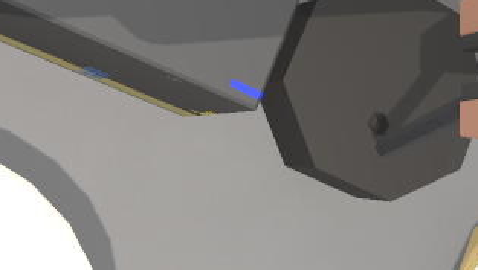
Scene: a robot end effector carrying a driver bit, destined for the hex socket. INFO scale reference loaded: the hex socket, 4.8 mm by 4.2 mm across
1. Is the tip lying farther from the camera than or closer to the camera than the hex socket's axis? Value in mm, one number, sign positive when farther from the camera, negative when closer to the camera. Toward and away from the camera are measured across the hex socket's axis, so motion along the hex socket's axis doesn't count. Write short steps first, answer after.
Tip at (383, 148), hex socket at (380, 123)
Gap along the axis ≈ 9.7 mm
Pushed straight in, it lands at (362, 148)
Its miss has a component of 18.2 px closer to the camera
Scale that way ≈ 4.31 px/mm
Offset = 18.2 / 4.31 = 4.2 mm
Answer: -4.2
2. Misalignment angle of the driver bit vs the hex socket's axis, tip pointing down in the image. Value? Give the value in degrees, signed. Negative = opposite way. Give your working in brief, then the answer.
Tip at (383, 148)
30 mm back along its center line: (455, 112)
If it were straight, that would be at (462, 148)
The difference has a component of 36.2 px up in the image
At about 5.73 px/mm, that's 36.2 / 5.73 = 6.3 mm
Its tail end leans asin(6.3 / 30) = 12° that way, so its tip points down in the image
Answer: 12
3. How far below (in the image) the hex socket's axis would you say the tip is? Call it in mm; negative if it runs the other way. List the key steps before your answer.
Tip at (383, 148), hex socket at (380, 123)
Gap along the axis ≈ 9.7 mm
Pushed straight in, it lands at (362, 148)
Its miss has a component of 23.7 px down in the image
Scale that way ≈ 4.73 px/mm
Offset = 23.7 / 4.73 = 5.0 mm
Answer: 5.0
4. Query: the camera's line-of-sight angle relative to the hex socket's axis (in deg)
27
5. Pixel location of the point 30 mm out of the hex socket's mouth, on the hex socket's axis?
(453, 121)
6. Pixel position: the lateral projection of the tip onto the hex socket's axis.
(401, 123)
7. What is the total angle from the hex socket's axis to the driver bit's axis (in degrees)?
12
